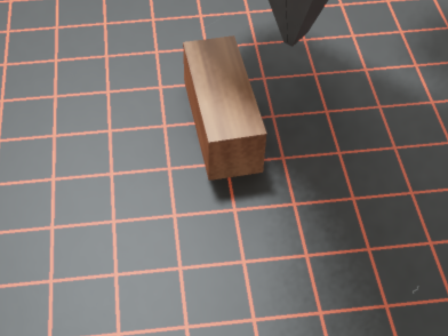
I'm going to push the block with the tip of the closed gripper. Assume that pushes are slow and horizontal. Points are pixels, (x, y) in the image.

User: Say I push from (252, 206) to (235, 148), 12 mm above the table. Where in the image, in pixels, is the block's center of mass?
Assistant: (221, 105)

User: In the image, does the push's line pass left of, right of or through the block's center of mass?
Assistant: Through it

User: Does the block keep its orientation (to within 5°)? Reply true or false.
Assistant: true
